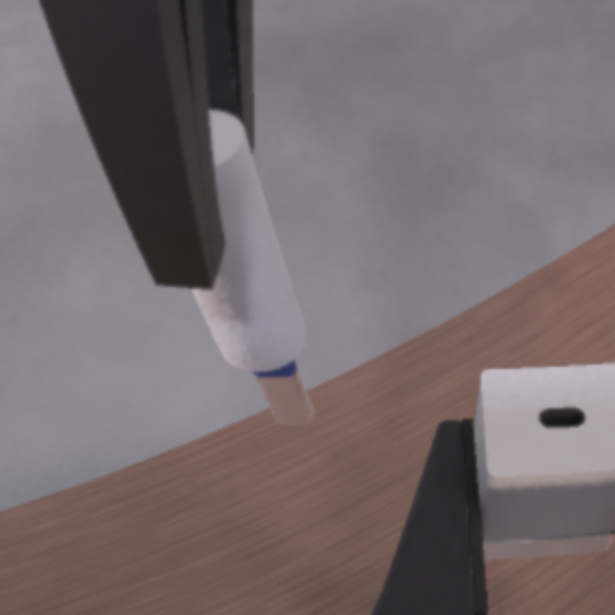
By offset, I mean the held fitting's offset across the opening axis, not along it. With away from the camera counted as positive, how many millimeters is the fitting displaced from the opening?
-1.4 mm
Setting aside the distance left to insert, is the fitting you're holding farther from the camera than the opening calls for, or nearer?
Nearer
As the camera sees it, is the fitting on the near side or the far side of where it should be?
the near side
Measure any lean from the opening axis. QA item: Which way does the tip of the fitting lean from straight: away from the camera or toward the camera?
The tip leans 4° away from the camera.
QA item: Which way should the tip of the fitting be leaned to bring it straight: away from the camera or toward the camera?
The tip should be leaned 4° toward the camera.
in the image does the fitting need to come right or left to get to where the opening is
right
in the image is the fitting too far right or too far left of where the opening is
too far left
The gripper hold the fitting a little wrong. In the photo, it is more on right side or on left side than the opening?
Left side
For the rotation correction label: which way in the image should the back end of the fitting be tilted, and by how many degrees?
Right, 6°
